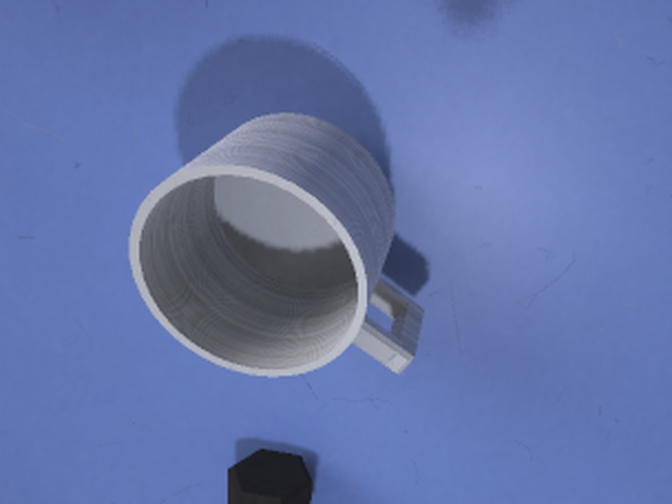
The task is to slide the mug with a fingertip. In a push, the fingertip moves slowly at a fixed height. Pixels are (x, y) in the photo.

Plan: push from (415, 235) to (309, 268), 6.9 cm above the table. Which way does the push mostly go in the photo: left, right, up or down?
left

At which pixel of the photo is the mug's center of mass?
(296, 243)

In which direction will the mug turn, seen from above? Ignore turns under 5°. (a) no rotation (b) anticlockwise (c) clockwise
a
